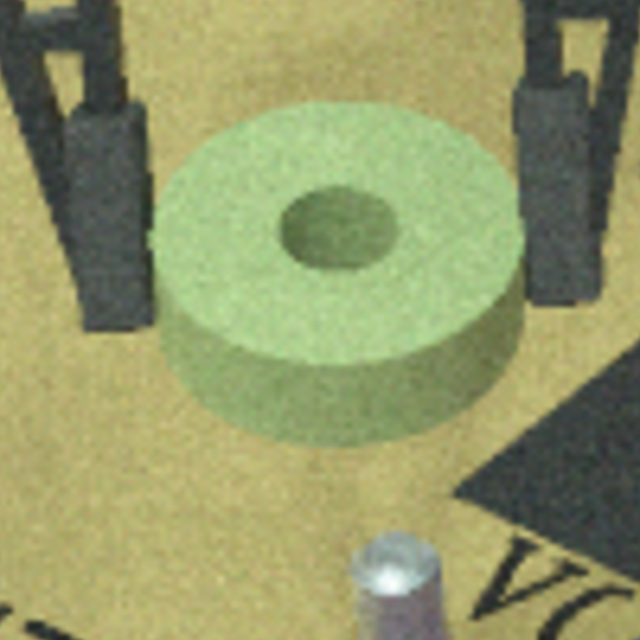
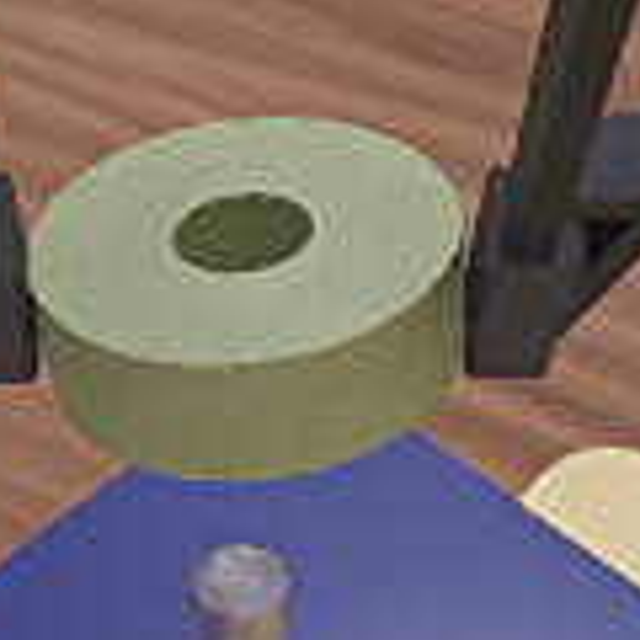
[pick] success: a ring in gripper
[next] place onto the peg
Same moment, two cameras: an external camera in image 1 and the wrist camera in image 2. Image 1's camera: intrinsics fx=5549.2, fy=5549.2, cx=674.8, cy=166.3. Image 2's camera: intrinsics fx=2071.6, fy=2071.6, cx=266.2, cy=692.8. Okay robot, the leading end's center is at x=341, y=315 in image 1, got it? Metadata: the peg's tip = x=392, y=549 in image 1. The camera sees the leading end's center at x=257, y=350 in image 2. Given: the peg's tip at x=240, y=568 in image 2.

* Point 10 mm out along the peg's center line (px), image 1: x=380, y=463
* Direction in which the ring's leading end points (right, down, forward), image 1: [-0.02, 0.72, 0.70]
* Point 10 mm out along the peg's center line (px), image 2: x=238, y=492
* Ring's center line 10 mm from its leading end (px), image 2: x=243, y=239
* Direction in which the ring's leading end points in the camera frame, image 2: [0.10, 0.70, 0.71]
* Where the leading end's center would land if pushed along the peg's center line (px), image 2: x=259, y=569
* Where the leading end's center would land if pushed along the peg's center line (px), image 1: x=374, y=549

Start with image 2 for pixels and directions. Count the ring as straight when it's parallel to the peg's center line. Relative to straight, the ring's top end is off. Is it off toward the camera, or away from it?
away

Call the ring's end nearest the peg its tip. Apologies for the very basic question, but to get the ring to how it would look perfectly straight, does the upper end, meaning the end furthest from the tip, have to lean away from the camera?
No

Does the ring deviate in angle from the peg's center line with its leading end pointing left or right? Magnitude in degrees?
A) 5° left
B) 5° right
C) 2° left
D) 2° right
B

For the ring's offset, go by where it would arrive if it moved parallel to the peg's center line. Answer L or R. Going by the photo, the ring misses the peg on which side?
R

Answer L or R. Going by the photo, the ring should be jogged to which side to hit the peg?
L

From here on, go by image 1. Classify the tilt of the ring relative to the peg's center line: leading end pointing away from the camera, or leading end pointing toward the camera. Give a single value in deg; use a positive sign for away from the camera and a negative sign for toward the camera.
9

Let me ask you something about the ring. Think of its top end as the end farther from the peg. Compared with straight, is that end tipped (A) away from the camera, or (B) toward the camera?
B
